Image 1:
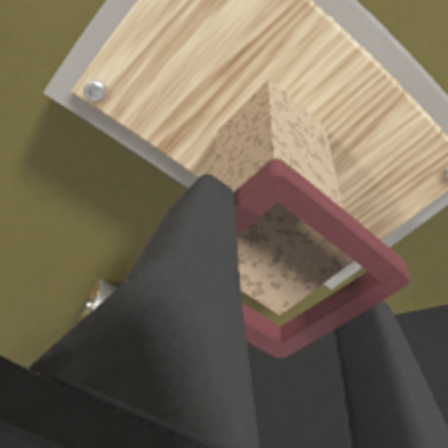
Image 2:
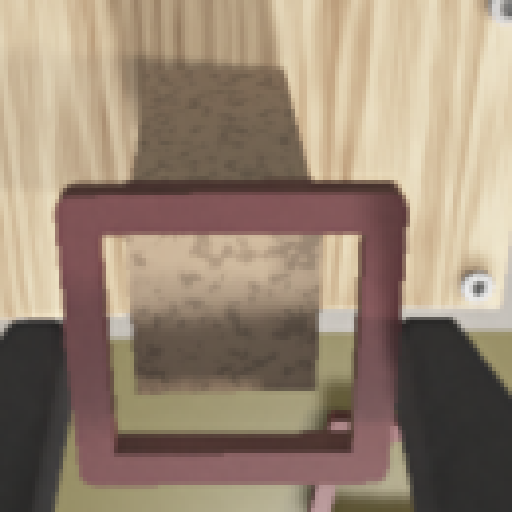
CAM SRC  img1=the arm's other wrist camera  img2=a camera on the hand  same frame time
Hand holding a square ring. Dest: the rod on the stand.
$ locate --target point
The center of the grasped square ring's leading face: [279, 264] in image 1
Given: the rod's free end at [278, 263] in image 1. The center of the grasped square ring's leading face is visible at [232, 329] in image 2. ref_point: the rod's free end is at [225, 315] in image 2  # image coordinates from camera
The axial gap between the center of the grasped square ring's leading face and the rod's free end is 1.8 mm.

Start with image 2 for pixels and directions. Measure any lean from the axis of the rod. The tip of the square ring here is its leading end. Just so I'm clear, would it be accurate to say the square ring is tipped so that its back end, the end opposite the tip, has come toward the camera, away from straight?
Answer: Yes
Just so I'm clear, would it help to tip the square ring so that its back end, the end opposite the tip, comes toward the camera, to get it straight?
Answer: No
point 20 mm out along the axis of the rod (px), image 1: [281, 338]
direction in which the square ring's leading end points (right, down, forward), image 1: [0.08, -0.77, 0.63]
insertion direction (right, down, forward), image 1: [0.05, -0.73, 0.68]
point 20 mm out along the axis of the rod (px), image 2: [230, 417]
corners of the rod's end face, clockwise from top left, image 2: [124, 233], [323, 228], [316, 389], [136, 394]
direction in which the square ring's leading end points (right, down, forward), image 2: [-0.01, -0.55, 0.83]
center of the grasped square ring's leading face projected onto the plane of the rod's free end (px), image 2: [232, 321]
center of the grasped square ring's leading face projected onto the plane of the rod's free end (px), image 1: [279, 258]
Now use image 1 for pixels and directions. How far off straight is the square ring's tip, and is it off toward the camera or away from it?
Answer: 4°, toward the camera
